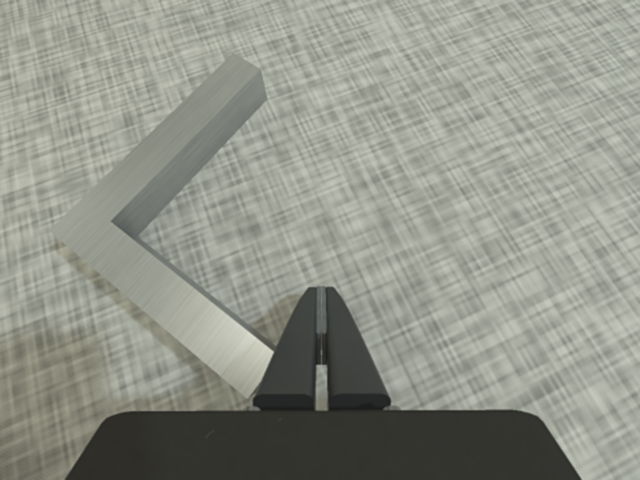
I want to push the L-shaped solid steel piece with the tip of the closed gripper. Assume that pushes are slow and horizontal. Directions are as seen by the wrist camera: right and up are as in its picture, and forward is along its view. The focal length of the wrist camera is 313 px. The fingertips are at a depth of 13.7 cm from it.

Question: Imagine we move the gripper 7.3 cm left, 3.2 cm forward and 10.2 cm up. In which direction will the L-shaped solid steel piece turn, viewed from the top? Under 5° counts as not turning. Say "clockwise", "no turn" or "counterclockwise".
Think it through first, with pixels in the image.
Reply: The push goes from [321, 300] to [186, 99].
In the image, it goes mostly up.
The center of mass is at [178, 214].
The push's line passes right of the center of mass.
Pushing up, right of the center of mass, turns it counterclockwise.
Answer: counterclockwise

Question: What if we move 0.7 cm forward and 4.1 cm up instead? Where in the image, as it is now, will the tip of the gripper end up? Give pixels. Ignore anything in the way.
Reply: [322, 208]

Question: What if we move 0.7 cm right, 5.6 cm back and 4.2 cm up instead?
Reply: [350, 179]

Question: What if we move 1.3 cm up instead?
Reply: [321, 271]

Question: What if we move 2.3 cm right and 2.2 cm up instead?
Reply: [373, 251]
